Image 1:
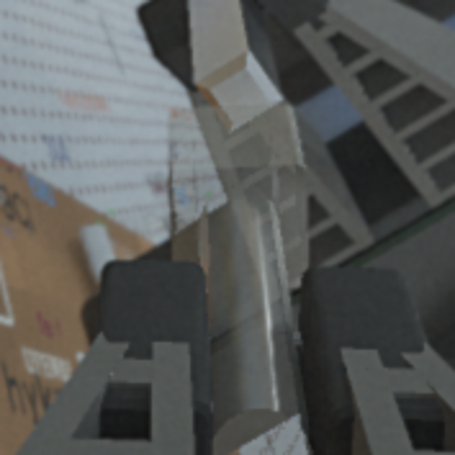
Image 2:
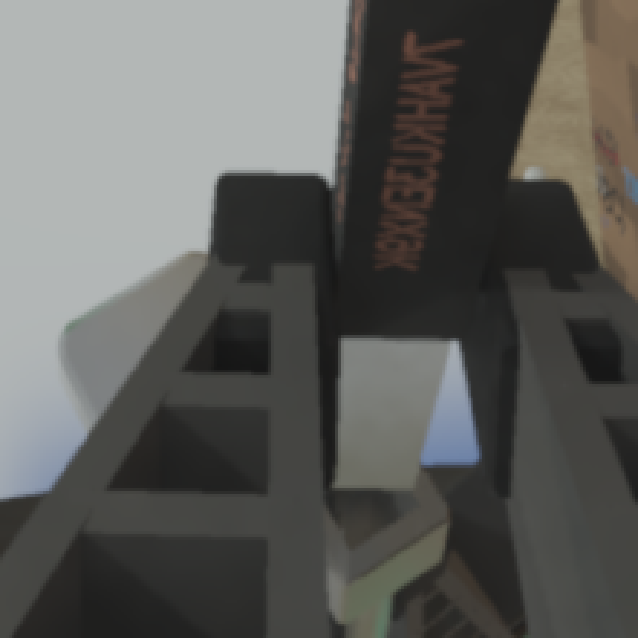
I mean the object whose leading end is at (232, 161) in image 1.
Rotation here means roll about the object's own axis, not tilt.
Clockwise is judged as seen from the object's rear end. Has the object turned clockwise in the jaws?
no
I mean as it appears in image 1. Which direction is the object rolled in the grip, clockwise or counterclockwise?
counterclockwise
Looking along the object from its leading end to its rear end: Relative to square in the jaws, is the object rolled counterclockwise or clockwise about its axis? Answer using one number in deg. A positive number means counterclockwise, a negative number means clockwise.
-5
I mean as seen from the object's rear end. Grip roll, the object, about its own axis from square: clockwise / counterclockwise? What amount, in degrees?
counterclockwise, 5°
